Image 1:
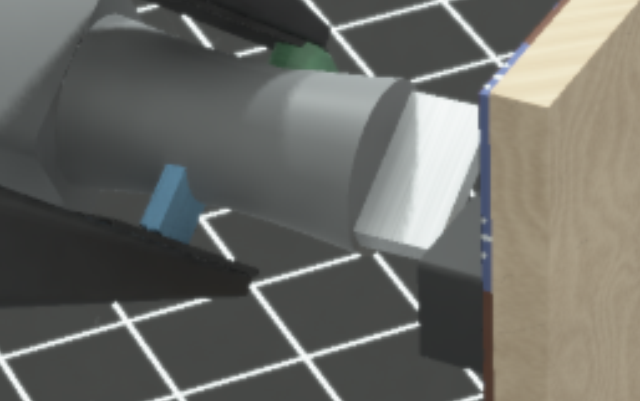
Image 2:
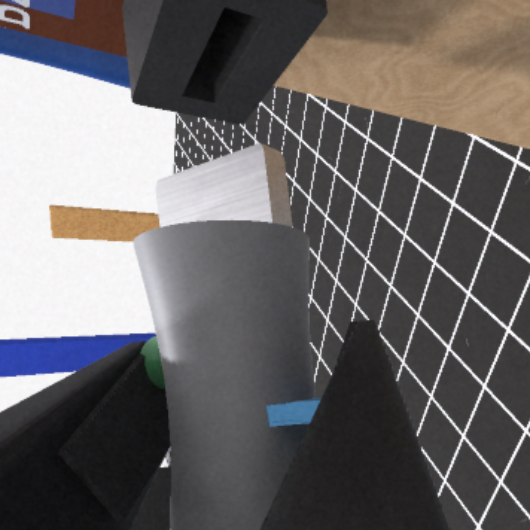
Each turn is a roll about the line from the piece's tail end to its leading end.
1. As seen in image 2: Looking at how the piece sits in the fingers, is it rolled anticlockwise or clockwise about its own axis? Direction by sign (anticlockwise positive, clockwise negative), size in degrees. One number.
18.7

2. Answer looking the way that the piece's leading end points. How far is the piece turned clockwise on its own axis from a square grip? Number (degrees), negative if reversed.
-18.7
